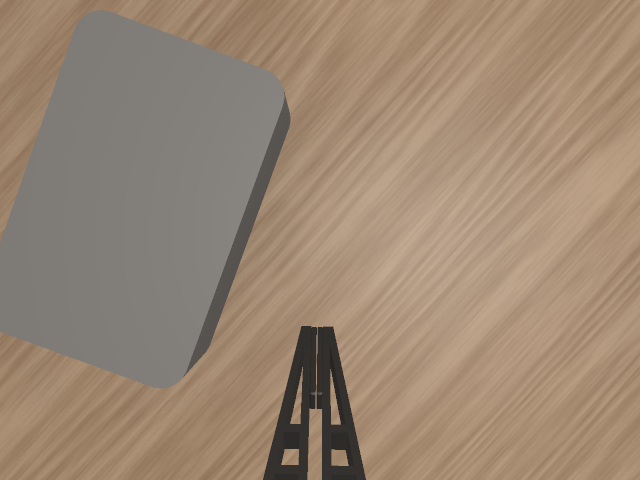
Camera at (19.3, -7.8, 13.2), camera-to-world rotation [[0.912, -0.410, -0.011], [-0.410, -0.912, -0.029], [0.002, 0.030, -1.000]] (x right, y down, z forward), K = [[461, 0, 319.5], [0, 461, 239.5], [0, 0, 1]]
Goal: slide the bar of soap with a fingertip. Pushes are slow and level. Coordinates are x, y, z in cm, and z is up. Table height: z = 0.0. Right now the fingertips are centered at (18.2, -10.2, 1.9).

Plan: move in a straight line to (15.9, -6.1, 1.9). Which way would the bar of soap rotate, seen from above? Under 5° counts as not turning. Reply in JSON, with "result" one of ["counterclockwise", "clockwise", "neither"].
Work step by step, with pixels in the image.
The push goes from (317, 334) to (161, 218).
In the image, it goes mostly left.
The center of mass is at (149, 203). Projected to the push's height, it's at (139, 202).
The push's line passes through the center of mass.
Pushing left, through the center of mass, slides it with almost no turn.
Answer: {"result": "neither"}
